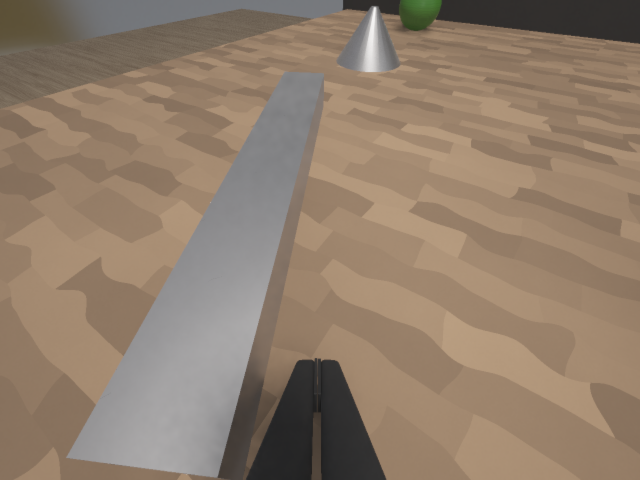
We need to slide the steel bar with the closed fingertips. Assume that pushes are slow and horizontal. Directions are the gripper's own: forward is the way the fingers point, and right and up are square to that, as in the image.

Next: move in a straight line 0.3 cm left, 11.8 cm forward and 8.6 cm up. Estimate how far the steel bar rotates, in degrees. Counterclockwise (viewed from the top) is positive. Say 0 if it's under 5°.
0
